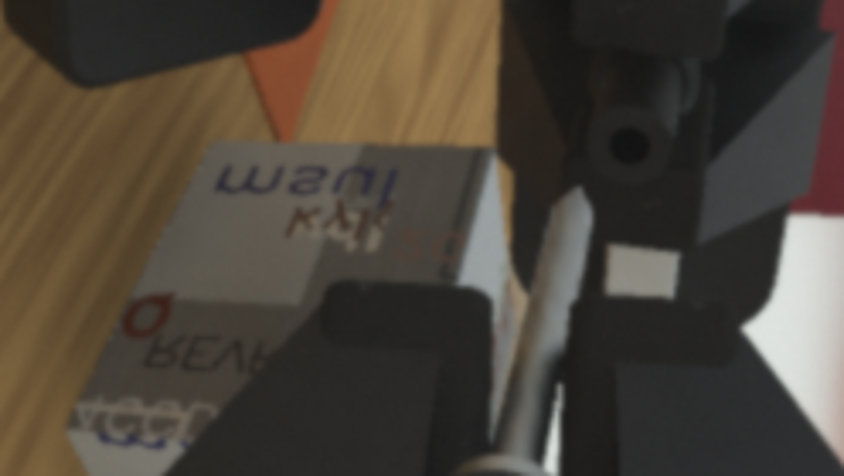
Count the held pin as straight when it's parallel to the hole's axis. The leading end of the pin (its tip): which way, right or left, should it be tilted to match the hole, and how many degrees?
Right, 2°
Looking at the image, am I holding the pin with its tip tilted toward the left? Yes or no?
Yes
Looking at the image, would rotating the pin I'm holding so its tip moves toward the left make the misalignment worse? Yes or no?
Yes
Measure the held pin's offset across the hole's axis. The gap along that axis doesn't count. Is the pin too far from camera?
No
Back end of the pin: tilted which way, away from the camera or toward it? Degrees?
Toward the camera, 3°
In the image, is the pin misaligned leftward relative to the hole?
Yes
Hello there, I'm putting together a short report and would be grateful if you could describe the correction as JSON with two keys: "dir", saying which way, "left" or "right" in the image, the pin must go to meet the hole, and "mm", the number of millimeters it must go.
{"dir": "right", "mm": 2.9}
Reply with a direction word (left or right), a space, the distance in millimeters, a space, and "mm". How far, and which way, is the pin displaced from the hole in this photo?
left 2.9 mm
